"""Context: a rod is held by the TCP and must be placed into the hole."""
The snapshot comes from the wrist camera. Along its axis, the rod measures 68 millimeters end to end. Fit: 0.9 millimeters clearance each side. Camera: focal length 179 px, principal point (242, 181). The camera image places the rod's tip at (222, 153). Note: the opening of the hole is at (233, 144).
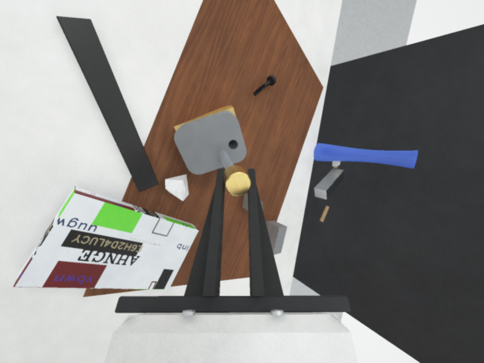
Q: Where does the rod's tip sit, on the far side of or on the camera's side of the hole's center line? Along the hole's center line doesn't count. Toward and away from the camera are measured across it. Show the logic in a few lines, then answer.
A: Tip at (222, 153), hole at (233, 144)
Gap along the axis ≈ 2.1 mm
Pushed straight in, it lands at (222, 153)
Its miss has a component of 5.8 px away from the camera
Scale that way ≈ 1.07 px/mm
Offset = 5.8 / 1.07 = 5.4 mm
Final answer: Far side
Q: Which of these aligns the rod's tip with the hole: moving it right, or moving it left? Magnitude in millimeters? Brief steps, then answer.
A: Tip at (222, 153), hole at (233, 144)
Gap along the axis ≈ 2.1 mm
Pushed straight in, it lands at (222, 153)
Its miss has a component of 12.4 px left
Scale that way ≈ 1.1 px/mm
Offset = 12.4 / 1.1 = 11.3 mm
Final answer: 11.3 mm right
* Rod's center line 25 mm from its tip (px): (226, 162)
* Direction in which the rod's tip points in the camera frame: [-0.23, -0.39, 0.89]
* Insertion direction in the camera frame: [-0.14, -0.45, 0.88]
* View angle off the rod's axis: 17°
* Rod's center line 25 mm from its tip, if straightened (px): (223, 163)
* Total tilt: 6°
